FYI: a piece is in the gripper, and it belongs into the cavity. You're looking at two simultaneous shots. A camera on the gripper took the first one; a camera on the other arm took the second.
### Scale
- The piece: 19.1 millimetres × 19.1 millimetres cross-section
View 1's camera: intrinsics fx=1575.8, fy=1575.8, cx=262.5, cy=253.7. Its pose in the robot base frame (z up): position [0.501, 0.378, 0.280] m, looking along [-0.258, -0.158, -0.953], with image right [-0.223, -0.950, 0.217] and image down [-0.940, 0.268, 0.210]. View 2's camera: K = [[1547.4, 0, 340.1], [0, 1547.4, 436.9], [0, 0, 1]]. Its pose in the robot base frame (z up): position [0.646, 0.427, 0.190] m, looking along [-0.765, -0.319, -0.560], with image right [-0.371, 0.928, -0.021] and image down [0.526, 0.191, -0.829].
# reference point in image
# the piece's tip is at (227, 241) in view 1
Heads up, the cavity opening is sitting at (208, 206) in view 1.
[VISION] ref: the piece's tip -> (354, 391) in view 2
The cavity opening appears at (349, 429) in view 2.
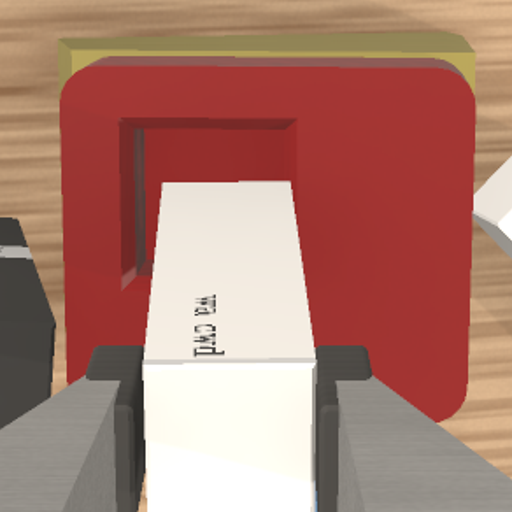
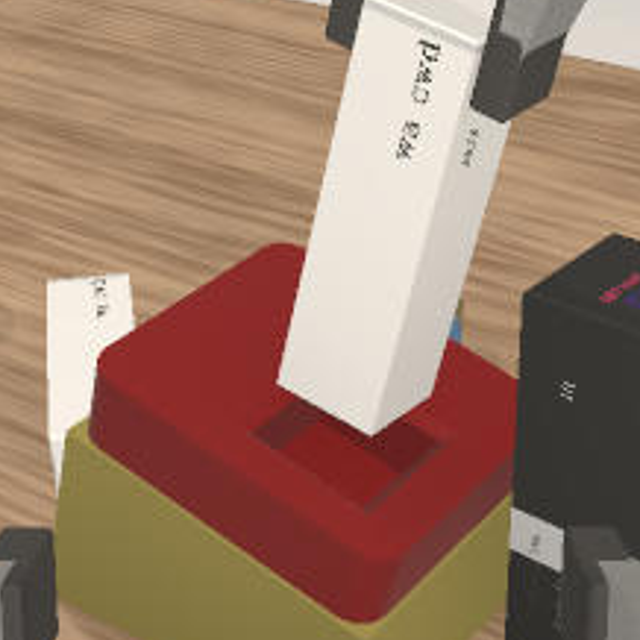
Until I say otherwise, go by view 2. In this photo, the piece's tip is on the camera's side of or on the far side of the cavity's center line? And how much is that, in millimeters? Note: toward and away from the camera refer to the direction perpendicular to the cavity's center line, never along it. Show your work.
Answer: Tip at (354, 391), cavity at (349, 429)
Gap along the axis ≈ 3.4 mm
Pushed straight in, it lands at (350, 406)
Its miss has a component of 21.9 px away from the camera
Scale that way ≈ 3.92 px/mm
Offset = 21.9 / 3.92 = 5.6 mm
Answer: Far side, 5.6 mm

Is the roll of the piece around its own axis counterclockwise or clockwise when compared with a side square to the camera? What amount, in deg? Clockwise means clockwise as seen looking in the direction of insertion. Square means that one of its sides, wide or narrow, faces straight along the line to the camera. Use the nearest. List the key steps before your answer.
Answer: Across its tip, its midline runs from (311, 368) to (398, 416)
Square to the camera, that would run from (302, 378) to (406, 405)
So it's rolled about 26° clockwise
Answer: Clockwise, 26 degrees

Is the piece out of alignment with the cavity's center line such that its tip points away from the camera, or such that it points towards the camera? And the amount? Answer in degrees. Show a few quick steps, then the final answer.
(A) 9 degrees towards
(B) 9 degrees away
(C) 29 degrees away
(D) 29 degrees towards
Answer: Tip at (354, 391)
50 mm back along its center line: (425, 117)
If it were straight, that would be at (426, 142)
The difference has a component of 27.7 px away from the camera
At about 3.49 px/mm, that's 27.7 / 3.49 = 7.9 mm
Its back end leans asin(7.9 / 50) = 9° that way, so its tip points towards the camera
Answer: A

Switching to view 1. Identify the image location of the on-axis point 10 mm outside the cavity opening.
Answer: (202, 218)

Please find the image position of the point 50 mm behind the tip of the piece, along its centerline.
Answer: (229, 378)

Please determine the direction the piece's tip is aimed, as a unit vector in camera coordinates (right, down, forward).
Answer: [-0.03, -0.34, 0.94]

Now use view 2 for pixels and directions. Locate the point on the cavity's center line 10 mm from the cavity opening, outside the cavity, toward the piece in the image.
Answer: (361, 385)

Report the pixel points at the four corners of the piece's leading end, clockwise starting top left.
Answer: (280, 386), (340, 351), (426, 397), (369, 436)

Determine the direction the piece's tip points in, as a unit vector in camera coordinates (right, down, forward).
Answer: [-0.21, 0.81, 0.55]

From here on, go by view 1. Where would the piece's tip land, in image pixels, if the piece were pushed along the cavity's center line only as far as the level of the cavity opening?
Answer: (228, 236)
